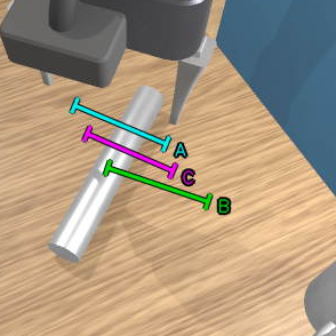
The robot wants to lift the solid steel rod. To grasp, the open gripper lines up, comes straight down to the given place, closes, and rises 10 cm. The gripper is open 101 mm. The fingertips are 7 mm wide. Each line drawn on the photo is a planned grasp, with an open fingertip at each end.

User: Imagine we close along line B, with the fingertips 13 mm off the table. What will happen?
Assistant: A finger hits the solid steel rod on the way in.
